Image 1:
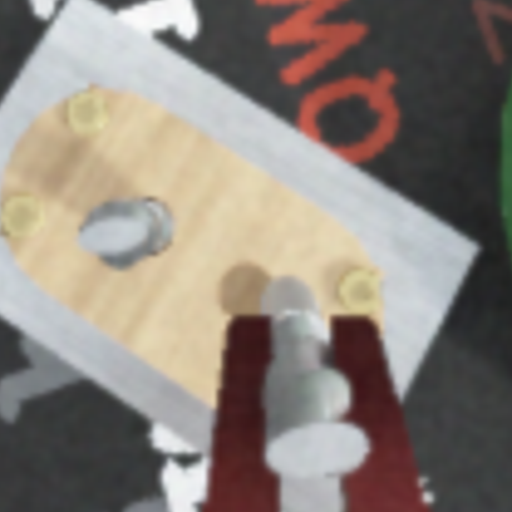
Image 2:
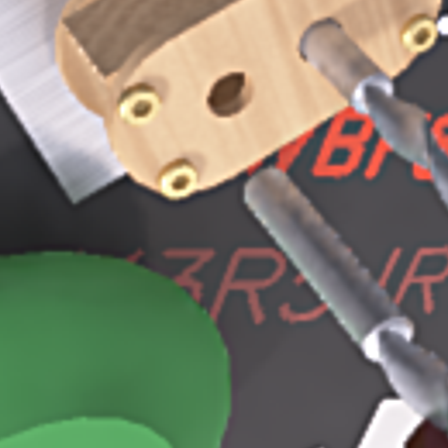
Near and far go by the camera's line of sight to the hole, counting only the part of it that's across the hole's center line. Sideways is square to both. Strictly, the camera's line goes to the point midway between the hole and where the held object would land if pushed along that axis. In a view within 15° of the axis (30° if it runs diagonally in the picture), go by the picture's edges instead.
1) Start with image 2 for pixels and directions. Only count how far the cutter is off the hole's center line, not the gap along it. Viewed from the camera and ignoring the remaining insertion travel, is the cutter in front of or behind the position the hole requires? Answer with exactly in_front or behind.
behind
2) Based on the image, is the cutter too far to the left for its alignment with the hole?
Yes
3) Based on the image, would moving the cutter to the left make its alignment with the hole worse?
Yes
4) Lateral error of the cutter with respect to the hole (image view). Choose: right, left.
Left
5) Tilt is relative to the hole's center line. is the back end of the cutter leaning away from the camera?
no
